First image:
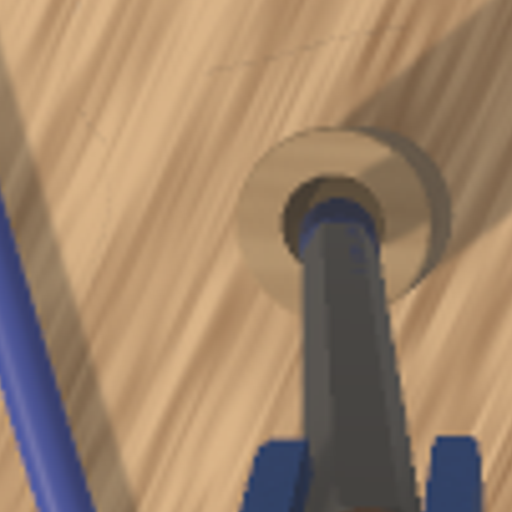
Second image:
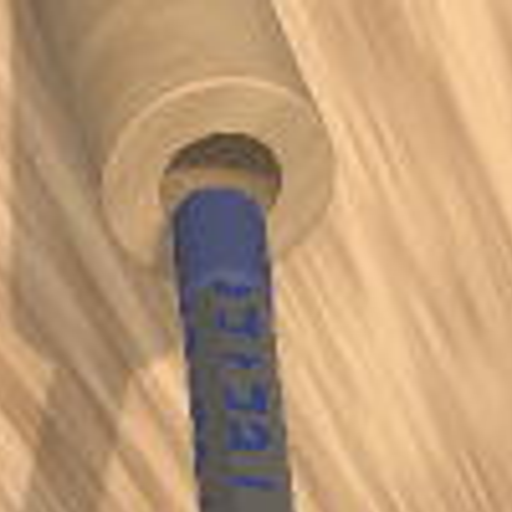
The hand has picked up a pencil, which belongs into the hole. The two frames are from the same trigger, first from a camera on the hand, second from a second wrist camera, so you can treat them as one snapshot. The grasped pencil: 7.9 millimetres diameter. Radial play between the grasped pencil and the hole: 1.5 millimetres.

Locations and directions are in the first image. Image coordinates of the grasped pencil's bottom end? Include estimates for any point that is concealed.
[338, 234]
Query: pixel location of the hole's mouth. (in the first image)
[333, 225]
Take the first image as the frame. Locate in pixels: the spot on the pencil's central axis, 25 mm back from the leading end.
[342, 283]
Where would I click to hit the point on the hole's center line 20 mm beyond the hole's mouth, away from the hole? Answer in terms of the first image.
[310, 233]
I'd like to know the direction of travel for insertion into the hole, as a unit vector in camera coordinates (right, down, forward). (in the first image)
[-0.01, -0.14, 0.99]
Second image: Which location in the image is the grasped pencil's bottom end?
[218, 217]
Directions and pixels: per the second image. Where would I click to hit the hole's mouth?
[220, 187]
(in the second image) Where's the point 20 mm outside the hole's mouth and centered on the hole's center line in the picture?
[282, 343]
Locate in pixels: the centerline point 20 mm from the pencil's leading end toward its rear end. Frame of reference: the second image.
[234, 378]
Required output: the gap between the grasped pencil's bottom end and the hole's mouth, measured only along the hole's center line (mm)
3.6 mm
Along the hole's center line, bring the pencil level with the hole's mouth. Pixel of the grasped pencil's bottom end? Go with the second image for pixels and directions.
[207, 190]
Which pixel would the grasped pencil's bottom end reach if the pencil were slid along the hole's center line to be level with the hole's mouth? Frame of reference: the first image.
[342, 232]
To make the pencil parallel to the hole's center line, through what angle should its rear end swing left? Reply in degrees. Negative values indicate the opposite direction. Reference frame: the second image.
-10
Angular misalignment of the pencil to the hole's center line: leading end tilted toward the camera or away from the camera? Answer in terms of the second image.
Away
